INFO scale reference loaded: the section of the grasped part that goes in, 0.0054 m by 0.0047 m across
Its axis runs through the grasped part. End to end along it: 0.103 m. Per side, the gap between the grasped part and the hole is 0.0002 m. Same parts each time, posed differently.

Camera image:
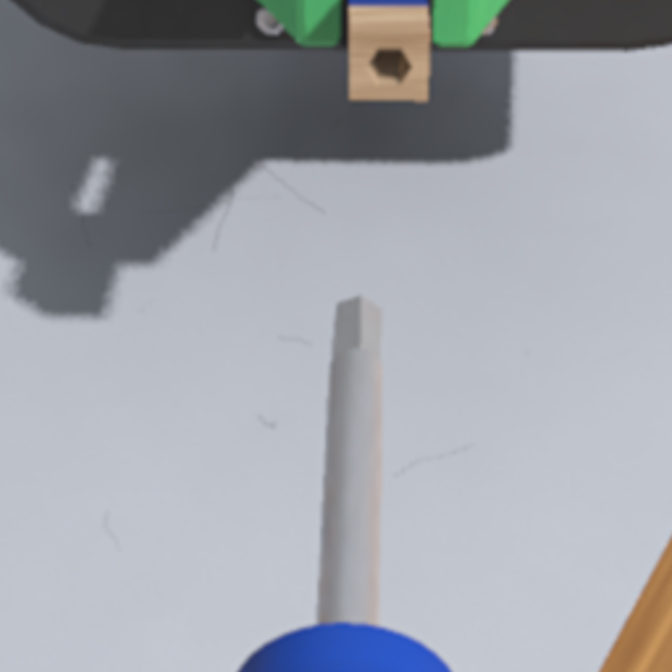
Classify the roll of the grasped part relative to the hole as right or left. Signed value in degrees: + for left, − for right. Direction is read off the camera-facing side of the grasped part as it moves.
21
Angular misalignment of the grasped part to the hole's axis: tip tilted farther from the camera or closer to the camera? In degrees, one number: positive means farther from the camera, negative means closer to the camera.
1
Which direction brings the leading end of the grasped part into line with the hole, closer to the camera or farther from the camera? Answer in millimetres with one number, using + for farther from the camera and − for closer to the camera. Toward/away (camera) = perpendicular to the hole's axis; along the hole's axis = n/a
-2
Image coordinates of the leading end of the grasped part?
[357, 314]
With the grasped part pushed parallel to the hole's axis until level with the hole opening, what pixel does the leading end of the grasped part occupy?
[352, 81]

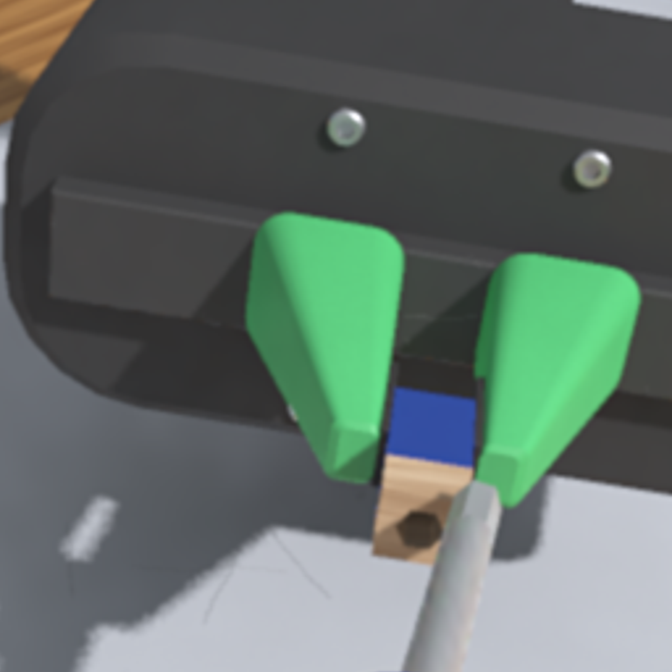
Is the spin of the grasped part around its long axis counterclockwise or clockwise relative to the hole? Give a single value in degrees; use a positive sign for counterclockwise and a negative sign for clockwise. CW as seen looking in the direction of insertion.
-6
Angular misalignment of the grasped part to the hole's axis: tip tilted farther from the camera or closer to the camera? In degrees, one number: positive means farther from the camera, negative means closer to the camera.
9
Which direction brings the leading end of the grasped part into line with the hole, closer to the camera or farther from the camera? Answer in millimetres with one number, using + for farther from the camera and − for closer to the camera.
5
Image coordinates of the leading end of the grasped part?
[478, 500]
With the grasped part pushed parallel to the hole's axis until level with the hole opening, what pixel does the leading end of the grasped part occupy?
[478, 493]

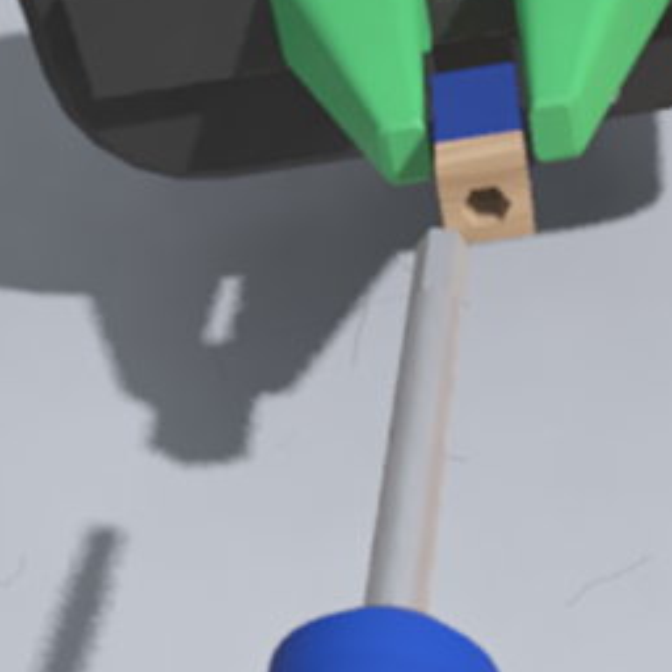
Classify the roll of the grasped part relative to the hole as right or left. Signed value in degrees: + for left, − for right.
-11
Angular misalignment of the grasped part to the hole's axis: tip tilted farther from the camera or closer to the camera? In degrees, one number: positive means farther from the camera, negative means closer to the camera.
-4
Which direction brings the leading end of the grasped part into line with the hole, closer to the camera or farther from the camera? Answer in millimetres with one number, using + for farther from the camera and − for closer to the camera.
9
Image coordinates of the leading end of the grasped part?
[443, 245]
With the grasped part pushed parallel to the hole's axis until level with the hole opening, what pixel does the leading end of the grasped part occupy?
[438, 136]

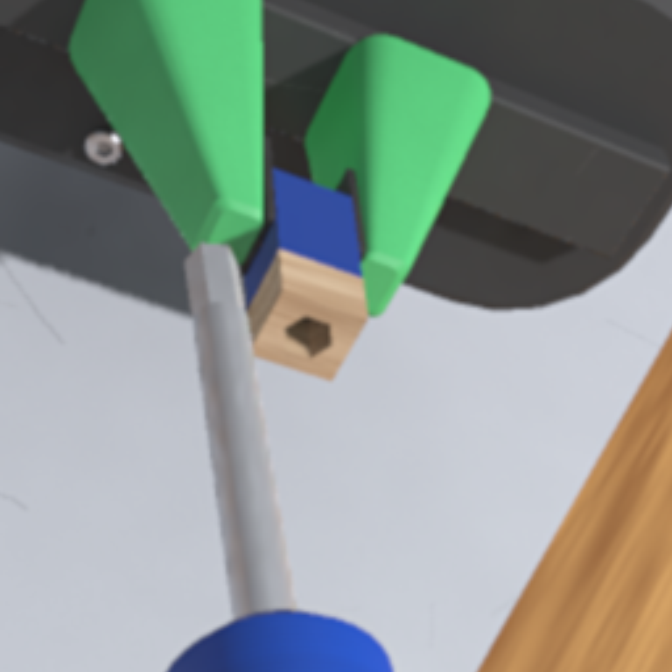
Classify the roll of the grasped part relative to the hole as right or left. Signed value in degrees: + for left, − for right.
14
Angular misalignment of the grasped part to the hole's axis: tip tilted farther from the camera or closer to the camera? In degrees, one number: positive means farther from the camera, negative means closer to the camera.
-2
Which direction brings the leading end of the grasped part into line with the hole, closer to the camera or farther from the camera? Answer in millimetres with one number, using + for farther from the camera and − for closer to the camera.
12
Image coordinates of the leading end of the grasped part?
[210, 261]
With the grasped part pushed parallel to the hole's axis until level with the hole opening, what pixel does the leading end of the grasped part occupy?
[210, 245]

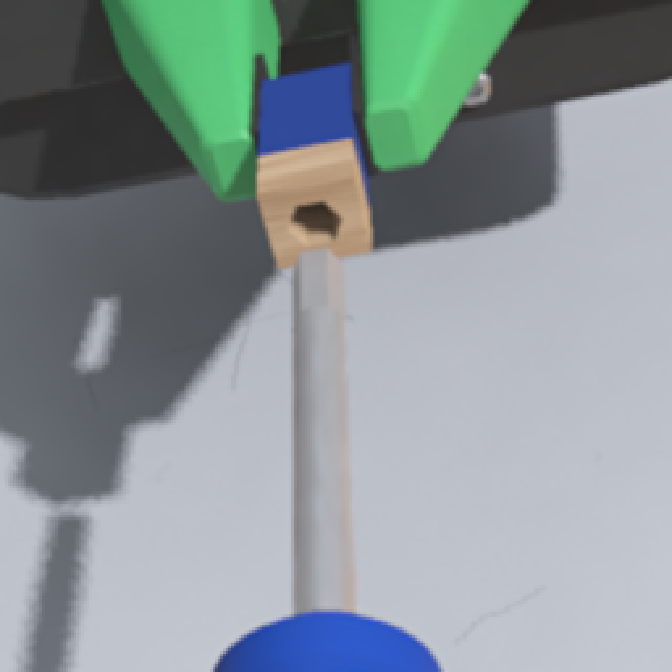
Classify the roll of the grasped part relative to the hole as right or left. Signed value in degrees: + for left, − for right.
-1
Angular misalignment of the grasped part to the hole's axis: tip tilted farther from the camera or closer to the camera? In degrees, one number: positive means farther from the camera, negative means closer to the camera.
-2
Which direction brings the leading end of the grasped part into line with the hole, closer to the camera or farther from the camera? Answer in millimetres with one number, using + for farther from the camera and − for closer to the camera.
-2
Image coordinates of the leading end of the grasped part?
[318, 266]
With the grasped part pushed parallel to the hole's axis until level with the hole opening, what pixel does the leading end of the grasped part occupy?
[318, 242]

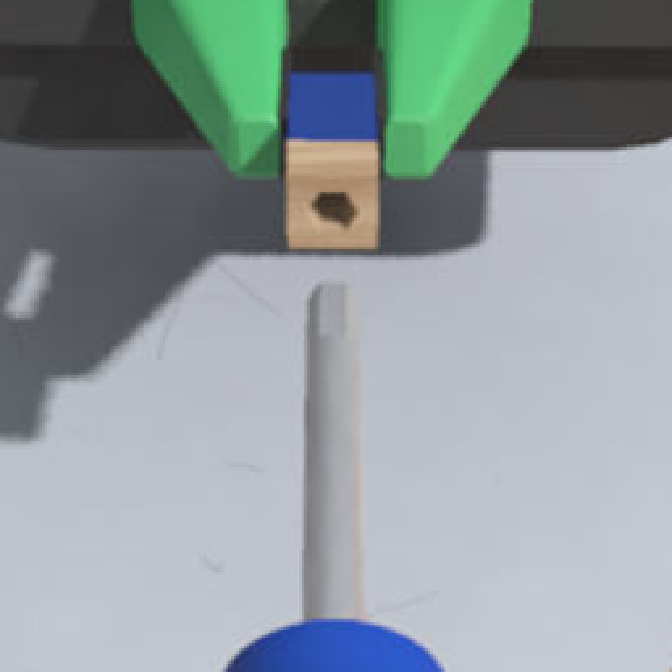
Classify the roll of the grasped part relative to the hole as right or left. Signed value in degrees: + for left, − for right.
0
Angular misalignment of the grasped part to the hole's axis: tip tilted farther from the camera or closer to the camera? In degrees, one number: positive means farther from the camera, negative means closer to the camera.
0
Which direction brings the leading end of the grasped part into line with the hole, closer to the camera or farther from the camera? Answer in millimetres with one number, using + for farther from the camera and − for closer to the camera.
0
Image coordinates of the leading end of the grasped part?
[332, 298]
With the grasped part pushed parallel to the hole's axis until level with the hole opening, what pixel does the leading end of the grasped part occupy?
[332, 212]

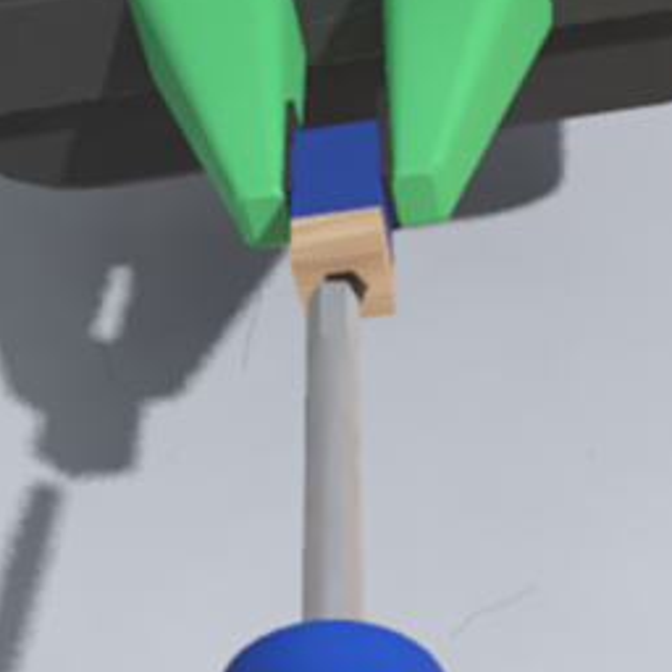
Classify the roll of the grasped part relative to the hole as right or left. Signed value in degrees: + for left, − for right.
-12
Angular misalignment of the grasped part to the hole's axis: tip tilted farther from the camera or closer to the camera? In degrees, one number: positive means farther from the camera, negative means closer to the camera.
7
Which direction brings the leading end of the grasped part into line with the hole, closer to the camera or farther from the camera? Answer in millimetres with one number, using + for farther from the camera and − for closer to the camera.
6
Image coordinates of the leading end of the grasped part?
[332, 298]
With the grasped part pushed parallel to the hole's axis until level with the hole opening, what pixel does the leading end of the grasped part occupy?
[332, 246]

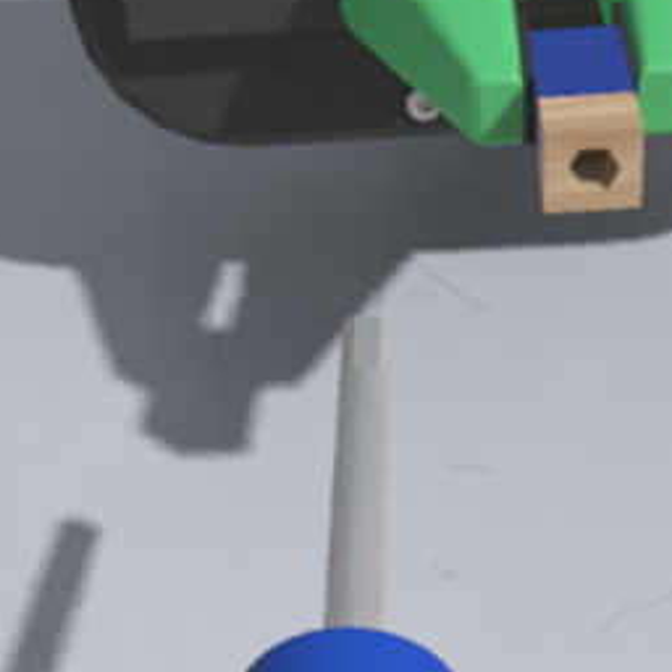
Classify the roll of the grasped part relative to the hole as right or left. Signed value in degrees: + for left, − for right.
-5
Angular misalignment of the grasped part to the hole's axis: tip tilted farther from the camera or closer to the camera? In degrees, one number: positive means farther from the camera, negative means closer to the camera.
2
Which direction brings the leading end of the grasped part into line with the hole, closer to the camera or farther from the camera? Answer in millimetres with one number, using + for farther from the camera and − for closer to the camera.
-12
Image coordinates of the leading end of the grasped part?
[367, 332]
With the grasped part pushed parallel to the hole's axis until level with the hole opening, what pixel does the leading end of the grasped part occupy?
[367, 294]
